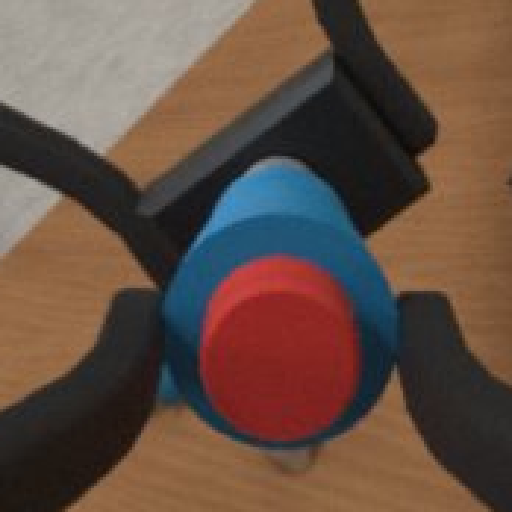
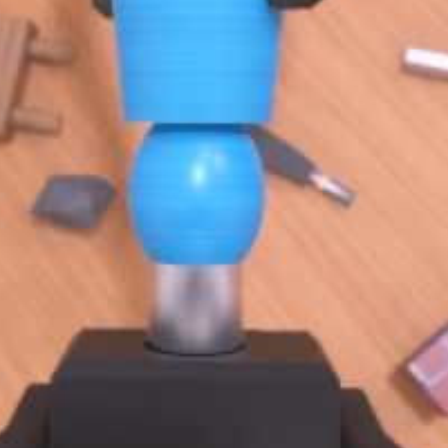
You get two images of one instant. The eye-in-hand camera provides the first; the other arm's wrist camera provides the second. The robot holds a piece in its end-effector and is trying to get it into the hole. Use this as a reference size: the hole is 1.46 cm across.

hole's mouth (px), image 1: (281, 200)
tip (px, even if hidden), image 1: (279, 200)
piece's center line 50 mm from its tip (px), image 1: (280, 316)
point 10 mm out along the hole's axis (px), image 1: (281, 218)
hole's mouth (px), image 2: (194, 344)
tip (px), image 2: (195, 343)
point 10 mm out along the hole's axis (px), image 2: (194, 274)
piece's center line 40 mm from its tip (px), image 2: (197, 65)
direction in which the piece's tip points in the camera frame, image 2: [-0.01, 1.00, -0.07]
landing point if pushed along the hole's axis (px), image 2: (195, 344)
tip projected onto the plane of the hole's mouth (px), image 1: (279, 200)
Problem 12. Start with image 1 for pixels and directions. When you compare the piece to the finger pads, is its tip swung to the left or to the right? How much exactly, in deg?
0°
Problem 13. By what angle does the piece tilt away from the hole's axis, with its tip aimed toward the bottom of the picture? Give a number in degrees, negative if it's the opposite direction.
0
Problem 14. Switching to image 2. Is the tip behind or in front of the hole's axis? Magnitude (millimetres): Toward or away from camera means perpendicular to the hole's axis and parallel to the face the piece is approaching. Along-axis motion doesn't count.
0 mm
